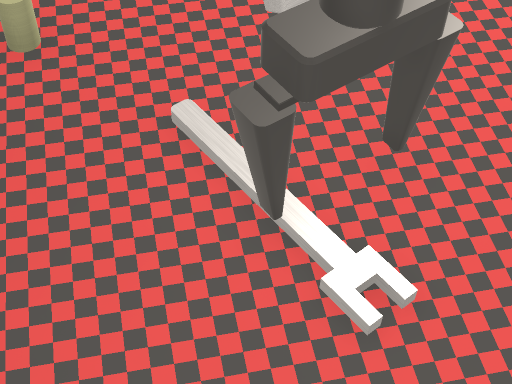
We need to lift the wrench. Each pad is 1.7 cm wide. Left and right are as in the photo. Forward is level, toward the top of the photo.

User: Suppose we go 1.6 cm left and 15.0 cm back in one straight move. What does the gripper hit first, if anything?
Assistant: Nothing
